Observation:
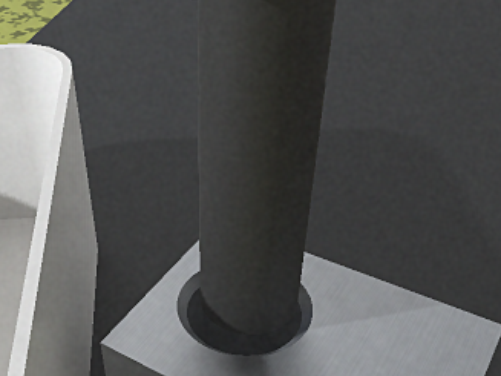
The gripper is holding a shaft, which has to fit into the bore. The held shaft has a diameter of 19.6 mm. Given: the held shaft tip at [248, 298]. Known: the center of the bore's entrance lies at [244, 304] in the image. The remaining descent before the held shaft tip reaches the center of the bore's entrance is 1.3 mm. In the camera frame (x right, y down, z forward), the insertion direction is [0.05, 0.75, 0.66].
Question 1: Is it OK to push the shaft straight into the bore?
Yes. It's lined up and straight, so push it straight in.

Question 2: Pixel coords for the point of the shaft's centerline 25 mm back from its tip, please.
[254, 198]

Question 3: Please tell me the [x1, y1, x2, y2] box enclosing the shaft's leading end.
[200, 266, 297, 334]

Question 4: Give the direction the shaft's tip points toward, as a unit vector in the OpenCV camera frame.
[0.05, 0.75, 0.66]

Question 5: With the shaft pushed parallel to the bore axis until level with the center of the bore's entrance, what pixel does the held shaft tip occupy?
[248, 303]

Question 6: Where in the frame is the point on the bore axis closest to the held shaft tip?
[244, 300]

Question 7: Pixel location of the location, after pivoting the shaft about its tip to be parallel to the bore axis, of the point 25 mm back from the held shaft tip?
[254, 198]
